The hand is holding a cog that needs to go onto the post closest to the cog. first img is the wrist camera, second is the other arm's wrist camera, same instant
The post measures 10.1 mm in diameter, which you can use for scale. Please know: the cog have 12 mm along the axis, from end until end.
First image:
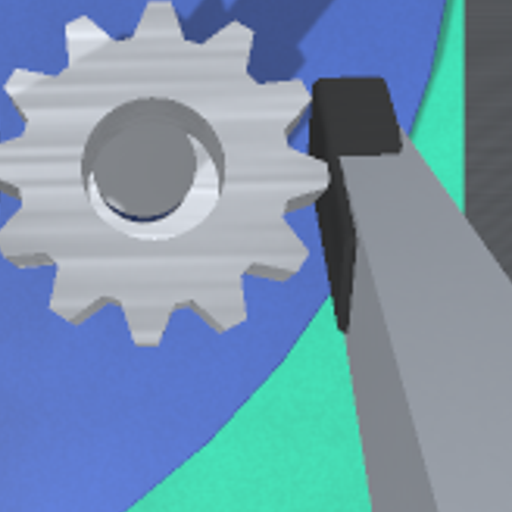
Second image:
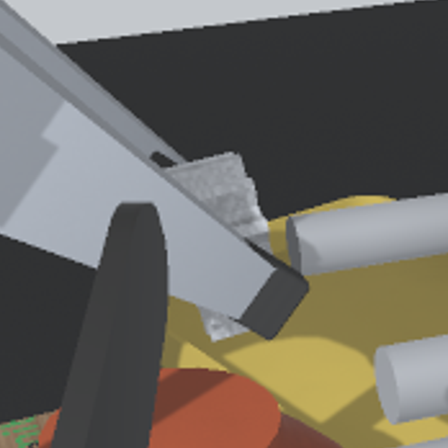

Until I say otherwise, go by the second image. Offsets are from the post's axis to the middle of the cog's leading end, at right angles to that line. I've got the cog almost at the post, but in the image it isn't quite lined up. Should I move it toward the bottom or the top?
bottom
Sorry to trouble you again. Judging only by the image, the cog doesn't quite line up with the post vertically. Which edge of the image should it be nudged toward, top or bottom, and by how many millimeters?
Bottom, 3 mm
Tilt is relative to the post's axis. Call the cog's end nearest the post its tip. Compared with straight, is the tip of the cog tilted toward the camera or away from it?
The tip is tilted 2° toward the camera.
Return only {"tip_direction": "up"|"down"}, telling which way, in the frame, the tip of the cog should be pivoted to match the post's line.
{"tip_direction": "down"}
